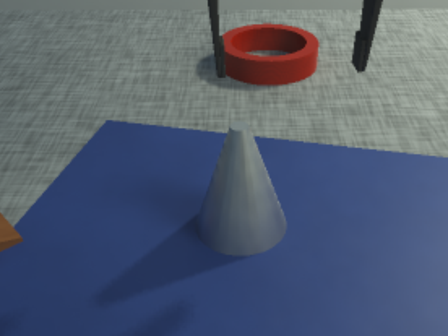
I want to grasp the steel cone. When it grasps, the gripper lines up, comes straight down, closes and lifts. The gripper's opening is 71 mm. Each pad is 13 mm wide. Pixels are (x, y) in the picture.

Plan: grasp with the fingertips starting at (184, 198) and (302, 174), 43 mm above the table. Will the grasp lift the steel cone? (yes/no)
no
